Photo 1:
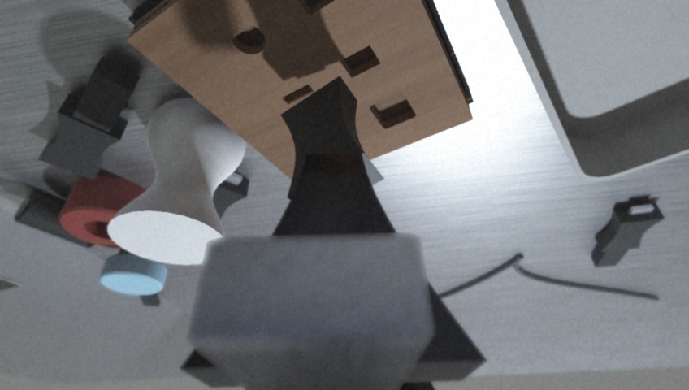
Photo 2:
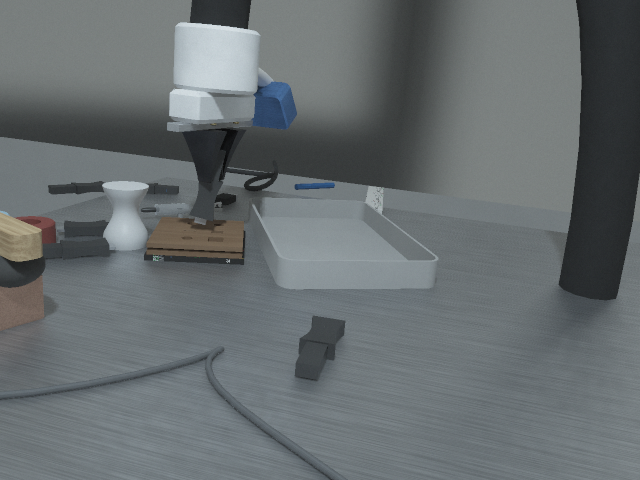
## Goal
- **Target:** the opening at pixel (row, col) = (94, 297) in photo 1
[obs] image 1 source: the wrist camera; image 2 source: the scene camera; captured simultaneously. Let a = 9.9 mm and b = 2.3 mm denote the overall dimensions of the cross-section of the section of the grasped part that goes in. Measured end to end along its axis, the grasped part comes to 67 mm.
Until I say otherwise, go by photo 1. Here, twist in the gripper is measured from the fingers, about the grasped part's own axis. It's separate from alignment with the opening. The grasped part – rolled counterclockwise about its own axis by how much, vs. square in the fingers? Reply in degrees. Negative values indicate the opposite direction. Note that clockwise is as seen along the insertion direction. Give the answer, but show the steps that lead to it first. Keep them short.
Across its leading end, its midline runs from (304, 105) to (329, 89)
Square in the fingers, that would run from (301, 99) to (332, 95)
So it's rolled about 30° counterclockwise
Answer: +30
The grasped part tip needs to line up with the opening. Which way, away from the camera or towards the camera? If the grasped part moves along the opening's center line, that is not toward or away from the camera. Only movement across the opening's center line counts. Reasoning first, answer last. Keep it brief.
Photo 1: leading end at (316, 97), opening at (297, 94)
Photo 2: leading end at (199, 223), opening at (189, 230)
Let g be the gap along the axis, d the offset away from photo 1's camera, and s the offset to the right in photo 1
s ≈ 6.2 mm
In photo 1 it looks 0.1 mm out along the axis: 0.65 g + 0.76 d - 0.03 s = 0.1
In photo 2 it looks 6.4 mm out along the axis: 0.96 g - 0.2 d - 0.19 s = 6.4
Solving: g = 6.8 mm, d = -5.4 mm
Answer: Away
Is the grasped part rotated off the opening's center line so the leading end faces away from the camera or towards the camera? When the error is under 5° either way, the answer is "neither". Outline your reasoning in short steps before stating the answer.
Leading end at (316, 97)
20 mm back along its center line: (325, 135)
If it were straight, that would be at (314, 145)
The difference has a component of 8.7 px towards the camera
At about 2.5 px/mm, that's 8.7 / 2.5 = 3.5 mm
Its tail end leans asin(3.5 / 20) = 10° that way, so its leading end points away from the camera
Answer: Away
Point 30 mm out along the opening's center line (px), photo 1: (291, 164)
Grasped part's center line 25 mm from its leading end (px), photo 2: (206, 196)
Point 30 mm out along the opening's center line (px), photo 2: (190, 197)
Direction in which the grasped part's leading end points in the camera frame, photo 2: [-0.28, 0.94, 0.19]
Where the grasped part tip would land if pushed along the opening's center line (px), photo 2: (199, 230)
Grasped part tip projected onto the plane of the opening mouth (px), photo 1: (317, 83)
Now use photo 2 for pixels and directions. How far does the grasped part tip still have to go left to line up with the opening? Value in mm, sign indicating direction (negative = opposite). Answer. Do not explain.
+8.2
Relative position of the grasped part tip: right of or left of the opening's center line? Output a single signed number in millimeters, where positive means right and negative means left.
+8.2
